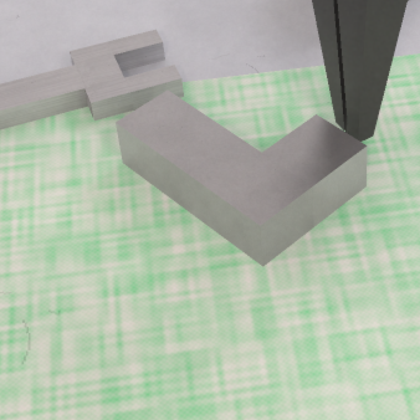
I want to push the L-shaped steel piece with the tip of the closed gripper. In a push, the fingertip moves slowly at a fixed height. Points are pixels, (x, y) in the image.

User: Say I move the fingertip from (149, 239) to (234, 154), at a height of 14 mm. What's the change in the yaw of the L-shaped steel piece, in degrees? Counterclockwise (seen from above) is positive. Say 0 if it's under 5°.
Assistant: -15
